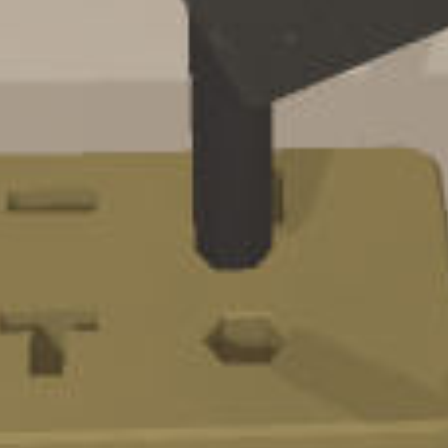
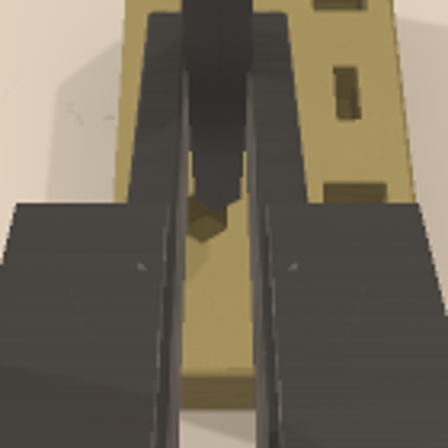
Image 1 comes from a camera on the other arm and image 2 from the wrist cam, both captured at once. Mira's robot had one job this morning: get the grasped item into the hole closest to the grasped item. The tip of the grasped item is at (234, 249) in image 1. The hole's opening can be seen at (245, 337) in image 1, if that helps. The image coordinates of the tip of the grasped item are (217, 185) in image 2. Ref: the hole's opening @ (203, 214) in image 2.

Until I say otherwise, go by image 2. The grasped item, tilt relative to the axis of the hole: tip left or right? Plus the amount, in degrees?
2 degrees left

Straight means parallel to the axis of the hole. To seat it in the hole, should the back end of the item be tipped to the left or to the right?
left

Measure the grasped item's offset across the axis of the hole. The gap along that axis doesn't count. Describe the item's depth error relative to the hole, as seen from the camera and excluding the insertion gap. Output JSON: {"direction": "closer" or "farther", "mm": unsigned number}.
{"direction": "farther", "mm": 0.8}

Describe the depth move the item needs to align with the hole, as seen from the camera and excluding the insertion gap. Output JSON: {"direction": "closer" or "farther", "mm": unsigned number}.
{"direction": "closer", "mm": 0.8}
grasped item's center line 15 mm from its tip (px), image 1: (232, 152)
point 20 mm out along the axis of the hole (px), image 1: (244, 217)
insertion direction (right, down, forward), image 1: [-0.03, 0.71, 0.71]
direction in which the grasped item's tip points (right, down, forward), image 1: [-0.02, 0.73, 0.69]
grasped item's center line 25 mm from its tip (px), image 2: (217, 129)
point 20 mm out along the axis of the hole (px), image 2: (198, 176)
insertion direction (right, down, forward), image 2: [0.03, 0.53, 0.85]
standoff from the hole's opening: 12.3 mm
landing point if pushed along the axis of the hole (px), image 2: (219, 208)
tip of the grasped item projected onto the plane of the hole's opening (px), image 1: (235, 321)
